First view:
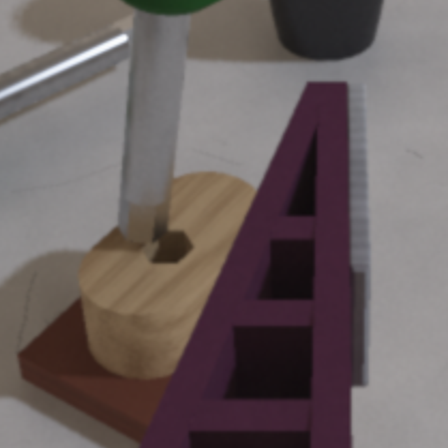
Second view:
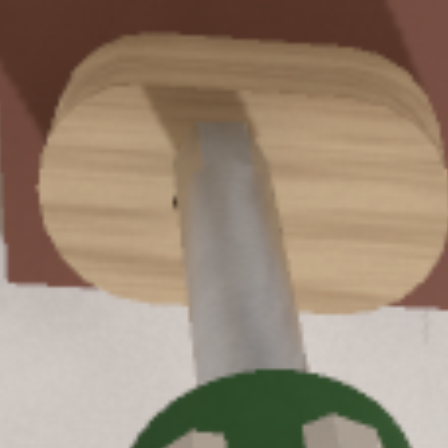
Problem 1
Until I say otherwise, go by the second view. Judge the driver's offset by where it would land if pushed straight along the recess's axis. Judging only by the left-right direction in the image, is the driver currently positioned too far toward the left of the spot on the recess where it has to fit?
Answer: Yes
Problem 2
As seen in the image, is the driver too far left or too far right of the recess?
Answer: Too far left
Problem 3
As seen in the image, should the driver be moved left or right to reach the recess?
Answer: Right
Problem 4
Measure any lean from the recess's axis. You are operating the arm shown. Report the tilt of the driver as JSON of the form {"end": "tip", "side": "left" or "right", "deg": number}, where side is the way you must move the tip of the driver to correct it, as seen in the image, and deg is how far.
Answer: {"end": "tip", "side": "right", "deg": 6}
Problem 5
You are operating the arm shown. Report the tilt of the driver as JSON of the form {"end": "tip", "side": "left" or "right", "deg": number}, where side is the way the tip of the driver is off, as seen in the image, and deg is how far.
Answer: {"end": "tip", "side": "left", "deg": 6}
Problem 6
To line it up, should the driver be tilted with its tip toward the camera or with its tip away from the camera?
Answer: Tilt it 6° with its tip away from the camera.
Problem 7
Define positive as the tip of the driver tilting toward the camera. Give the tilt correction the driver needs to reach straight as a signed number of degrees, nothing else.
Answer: -6
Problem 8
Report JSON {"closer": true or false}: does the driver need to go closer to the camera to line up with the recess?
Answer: {"closer": false}
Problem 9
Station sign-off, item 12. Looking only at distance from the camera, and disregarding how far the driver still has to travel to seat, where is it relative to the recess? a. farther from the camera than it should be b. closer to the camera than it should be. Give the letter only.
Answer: b
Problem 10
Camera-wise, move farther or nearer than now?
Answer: Farther
